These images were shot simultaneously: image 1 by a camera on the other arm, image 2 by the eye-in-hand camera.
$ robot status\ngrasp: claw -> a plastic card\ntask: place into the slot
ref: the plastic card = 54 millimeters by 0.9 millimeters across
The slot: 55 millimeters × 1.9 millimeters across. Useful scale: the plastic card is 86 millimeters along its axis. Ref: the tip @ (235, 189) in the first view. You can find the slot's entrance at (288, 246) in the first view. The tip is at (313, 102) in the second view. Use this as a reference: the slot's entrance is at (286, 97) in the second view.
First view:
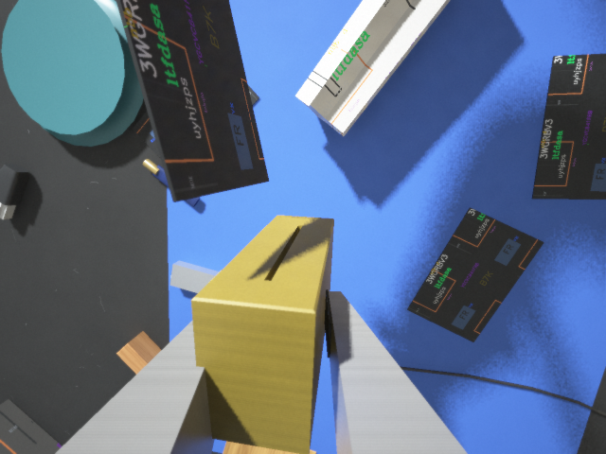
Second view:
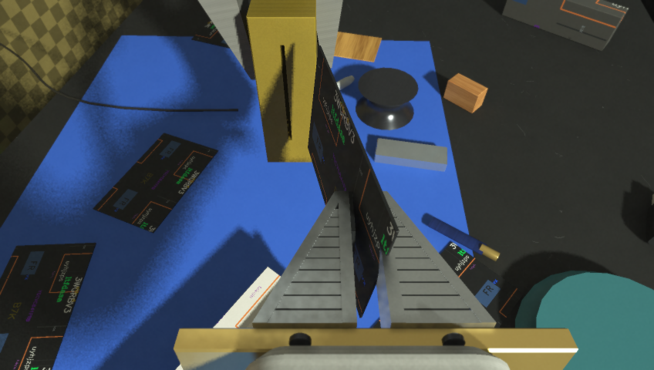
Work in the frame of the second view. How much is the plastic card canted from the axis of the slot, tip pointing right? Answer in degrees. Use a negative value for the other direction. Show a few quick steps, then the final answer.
Tip at (313, 102)
50 mm back along its center line: (344, 190)
If it were straight, that would be at (310, 188)
The difference has a component of 35.0 px right
At about 2.84 px/mm, that's 35.0 / 2.84 = 12.3 mm
Its rear end leans asin(12.3 / 50) = 14° that way, so its tip points left
Final answer: -14
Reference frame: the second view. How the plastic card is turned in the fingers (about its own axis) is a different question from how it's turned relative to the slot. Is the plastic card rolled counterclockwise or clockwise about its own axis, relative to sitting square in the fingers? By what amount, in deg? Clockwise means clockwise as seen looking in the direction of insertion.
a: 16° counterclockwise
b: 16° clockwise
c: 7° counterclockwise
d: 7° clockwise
d
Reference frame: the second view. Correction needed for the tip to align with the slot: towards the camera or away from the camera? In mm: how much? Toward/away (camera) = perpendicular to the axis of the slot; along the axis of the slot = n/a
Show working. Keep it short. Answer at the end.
The second view: tip at (313, 102), slot at (286, 97)
The first view: tip at (235, 189), slot at (288, 246)
Let g be the gap along the axis, d the offset away from the second view's camera, and s the offset to the right in the second view
s ≈ 12.3 mm
In the second view it looks 0.4 mm out along the axis: 0.58 g + 0.81 d - 0.04 s = 0.4
In the first view it looks 16.6 mm out along the axis: 0.94 g + 0.32 d + 0.1 s = 16.6
Solving: g = 21.1 mm, d = -14.0 mm
Final answer: 14.0 mm away
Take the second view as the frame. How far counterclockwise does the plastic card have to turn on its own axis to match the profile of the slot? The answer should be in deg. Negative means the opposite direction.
6
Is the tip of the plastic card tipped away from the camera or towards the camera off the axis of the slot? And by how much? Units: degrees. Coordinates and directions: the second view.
2° towards
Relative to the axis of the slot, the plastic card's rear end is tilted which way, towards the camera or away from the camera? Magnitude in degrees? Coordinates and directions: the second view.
2° away
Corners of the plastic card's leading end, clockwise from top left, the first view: (177, 201), (265, 182), (268, 181), (180, 201)
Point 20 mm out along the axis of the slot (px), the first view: (289, 189)
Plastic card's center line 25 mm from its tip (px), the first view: (213, 101)
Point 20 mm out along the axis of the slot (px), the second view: (283, 123)
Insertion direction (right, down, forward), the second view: [0.00, -0.74, 0.68]
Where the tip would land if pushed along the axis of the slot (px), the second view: (314, 74)
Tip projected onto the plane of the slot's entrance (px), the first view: (237, 255)
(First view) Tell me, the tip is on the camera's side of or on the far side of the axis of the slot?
Camera's side
